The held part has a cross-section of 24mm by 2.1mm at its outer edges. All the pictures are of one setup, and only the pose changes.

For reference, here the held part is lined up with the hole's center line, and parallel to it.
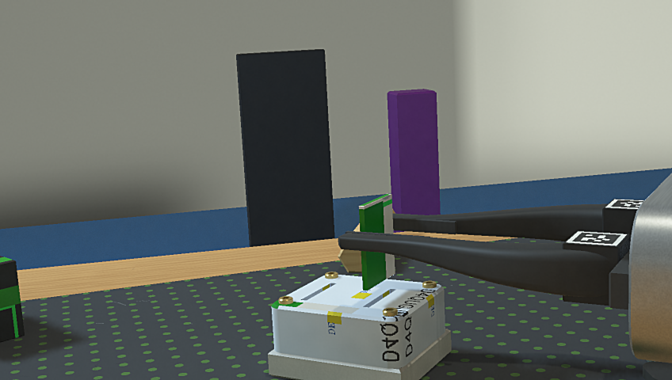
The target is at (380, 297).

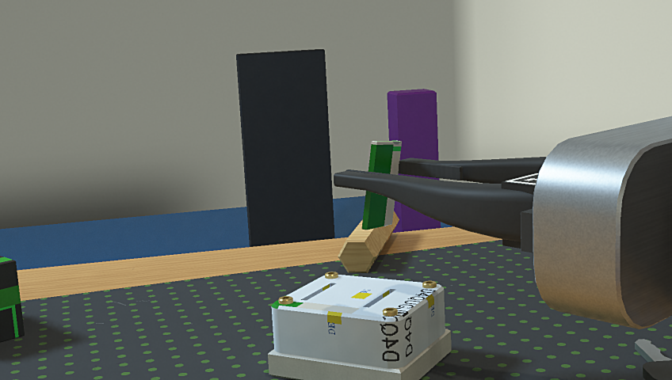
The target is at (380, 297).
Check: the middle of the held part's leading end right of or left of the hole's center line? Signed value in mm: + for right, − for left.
+0.1
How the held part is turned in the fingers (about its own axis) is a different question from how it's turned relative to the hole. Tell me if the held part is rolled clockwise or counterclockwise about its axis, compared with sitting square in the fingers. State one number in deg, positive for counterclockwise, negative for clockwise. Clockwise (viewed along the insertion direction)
+21
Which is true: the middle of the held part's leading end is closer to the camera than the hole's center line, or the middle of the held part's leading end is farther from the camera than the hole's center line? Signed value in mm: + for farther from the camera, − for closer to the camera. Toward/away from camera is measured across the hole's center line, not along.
-5.5
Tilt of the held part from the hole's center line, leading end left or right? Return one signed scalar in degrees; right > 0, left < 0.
-9
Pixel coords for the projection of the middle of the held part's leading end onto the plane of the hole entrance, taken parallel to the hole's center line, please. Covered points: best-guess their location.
(380, 302)
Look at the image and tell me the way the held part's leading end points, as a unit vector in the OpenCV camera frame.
[-0.11, 0.99, 0.11]

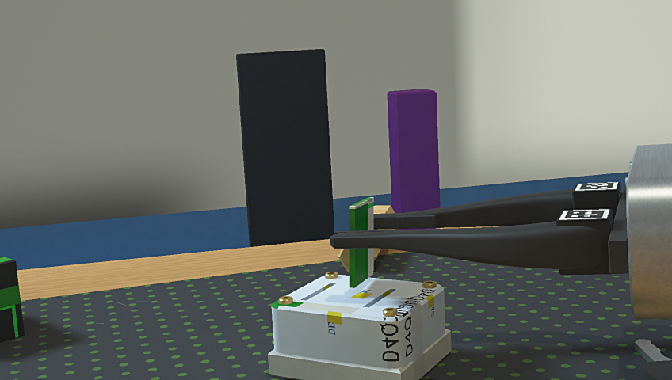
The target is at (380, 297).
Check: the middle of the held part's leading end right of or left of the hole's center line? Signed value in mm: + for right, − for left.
-6.8
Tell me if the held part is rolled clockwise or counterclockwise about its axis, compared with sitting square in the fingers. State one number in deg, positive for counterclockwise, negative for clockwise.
0
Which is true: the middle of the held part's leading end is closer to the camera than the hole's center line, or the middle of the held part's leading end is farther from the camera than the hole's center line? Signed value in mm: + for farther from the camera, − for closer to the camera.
+14.4
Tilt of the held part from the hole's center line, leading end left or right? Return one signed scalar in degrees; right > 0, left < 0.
-3
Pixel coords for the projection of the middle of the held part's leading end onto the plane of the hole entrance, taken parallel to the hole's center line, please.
(362, 287)
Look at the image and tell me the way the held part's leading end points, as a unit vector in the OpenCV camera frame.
[0.00, 0.99, 0.14]

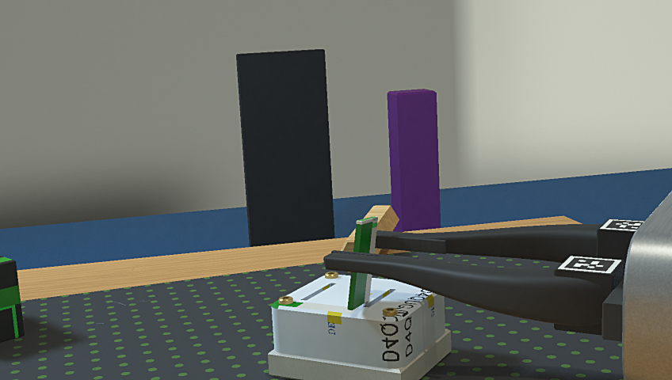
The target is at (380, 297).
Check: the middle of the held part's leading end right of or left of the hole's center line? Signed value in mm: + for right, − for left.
-8.1
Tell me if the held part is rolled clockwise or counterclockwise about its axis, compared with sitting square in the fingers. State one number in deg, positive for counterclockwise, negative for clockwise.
+12
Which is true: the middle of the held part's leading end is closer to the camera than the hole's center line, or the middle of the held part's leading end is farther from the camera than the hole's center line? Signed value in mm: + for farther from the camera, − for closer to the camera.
-14.4
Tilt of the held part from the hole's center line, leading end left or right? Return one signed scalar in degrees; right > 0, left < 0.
-9
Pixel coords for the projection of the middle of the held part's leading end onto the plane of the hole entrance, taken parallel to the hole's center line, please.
(358, 310)
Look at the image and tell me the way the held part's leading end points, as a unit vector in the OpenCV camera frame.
[-0.10, 0.99, 0.07]

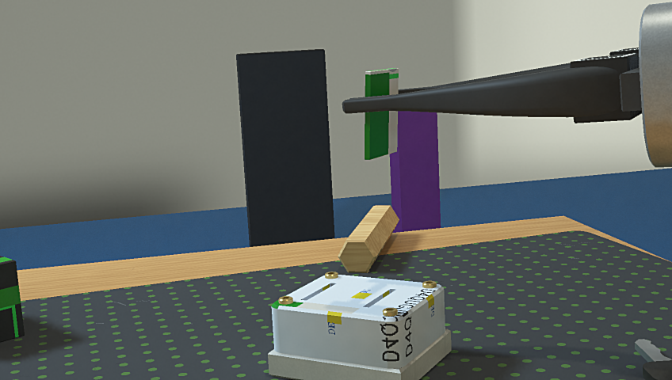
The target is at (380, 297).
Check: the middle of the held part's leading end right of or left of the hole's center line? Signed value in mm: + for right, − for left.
+2.8
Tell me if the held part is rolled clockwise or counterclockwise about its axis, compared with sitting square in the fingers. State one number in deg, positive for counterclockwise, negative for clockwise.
0
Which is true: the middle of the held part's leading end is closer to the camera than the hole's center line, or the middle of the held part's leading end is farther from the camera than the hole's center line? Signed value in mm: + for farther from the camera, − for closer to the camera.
+3.0
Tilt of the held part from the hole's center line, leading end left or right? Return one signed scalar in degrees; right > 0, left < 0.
-3
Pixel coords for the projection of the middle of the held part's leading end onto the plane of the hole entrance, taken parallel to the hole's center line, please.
(387, 295)
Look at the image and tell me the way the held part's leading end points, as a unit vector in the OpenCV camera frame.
[0.00, 0.98, 0.19]
